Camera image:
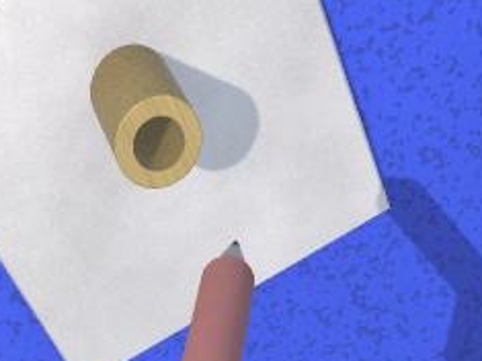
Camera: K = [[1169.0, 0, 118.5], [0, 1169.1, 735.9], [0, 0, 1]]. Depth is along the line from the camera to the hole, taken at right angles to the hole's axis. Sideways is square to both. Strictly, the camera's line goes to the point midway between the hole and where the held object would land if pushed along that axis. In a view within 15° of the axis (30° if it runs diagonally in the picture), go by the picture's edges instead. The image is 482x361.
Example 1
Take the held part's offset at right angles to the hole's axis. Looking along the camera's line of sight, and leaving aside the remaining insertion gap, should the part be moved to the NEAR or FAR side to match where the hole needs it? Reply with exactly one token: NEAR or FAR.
FAR
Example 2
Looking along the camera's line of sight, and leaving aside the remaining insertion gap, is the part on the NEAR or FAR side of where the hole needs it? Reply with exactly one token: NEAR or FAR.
NEAR
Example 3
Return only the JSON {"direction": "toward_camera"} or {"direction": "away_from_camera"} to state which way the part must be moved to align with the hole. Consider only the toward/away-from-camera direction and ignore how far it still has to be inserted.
{"direction": "away_from_camera"}
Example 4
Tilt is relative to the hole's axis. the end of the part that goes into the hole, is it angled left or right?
right
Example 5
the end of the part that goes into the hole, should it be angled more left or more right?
left
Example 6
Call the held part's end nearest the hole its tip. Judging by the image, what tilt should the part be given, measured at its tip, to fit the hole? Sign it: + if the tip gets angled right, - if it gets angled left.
-18°
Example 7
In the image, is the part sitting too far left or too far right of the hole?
Right
